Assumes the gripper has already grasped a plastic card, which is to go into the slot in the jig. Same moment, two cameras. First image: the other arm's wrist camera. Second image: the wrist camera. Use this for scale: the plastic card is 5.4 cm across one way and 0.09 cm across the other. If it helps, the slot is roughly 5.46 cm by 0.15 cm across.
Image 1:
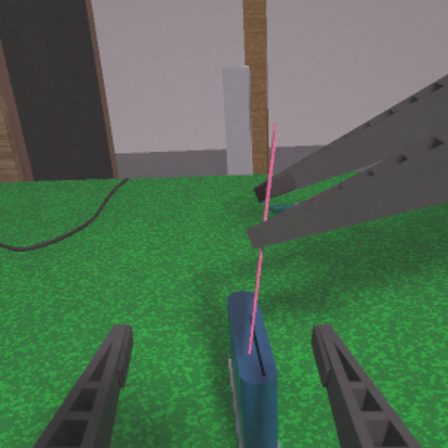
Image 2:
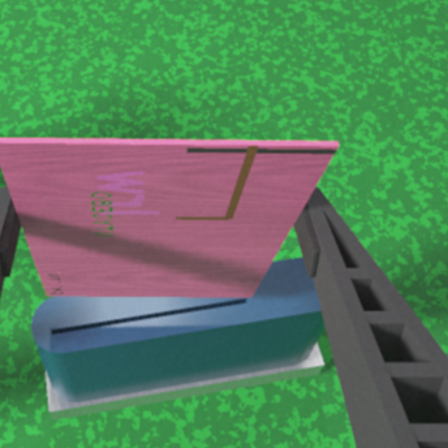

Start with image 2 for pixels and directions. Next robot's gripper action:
Swing the plastic card's rear end 8° further from the camera, pivoting on its tip. Twist it 9° anticlockwise, as seen from its rear end. Move the plastic card 1 mm nearer to the camera. Then slide it straight in.
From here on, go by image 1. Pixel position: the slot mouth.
(256, 342)
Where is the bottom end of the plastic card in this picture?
(252, 323)
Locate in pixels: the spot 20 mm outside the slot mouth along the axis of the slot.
(254, 305)
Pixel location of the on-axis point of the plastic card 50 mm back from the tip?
(264, 220)
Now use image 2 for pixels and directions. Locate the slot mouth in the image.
(150, 316)
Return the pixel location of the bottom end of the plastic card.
(149, 295)
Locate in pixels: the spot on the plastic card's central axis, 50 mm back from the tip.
(156, 226)
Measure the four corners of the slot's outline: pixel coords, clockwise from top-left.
(54, 329), (243, 298), (244, 303), (54, 334)
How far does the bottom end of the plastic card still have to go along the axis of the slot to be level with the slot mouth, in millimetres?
11 mm
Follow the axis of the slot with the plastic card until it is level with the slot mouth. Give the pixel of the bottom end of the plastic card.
(149, 311)
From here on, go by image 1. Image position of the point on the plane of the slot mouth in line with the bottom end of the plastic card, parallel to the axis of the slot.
(253, 342)
